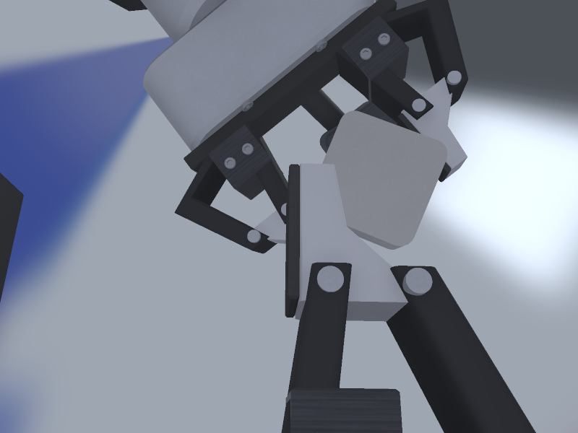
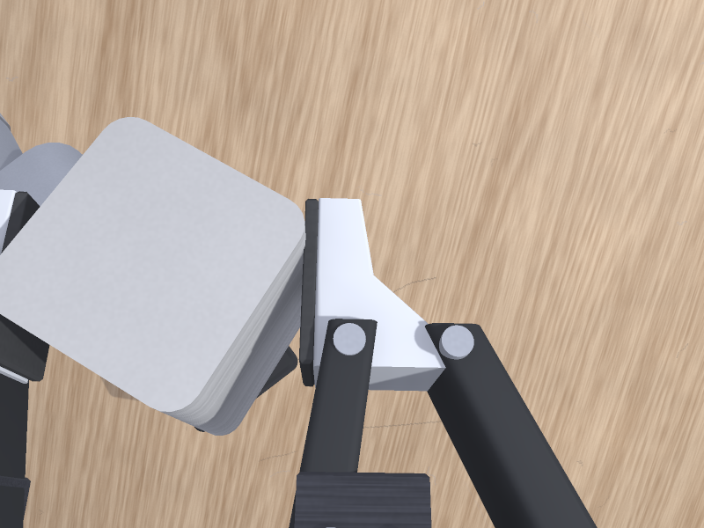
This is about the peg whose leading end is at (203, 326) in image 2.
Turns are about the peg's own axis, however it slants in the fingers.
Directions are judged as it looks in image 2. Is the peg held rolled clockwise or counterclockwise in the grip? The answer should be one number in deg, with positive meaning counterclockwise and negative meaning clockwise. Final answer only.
-29.2
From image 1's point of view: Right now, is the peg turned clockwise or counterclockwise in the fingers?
counterclockwise
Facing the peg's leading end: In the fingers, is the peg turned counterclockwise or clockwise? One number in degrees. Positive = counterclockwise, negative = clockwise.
29.2
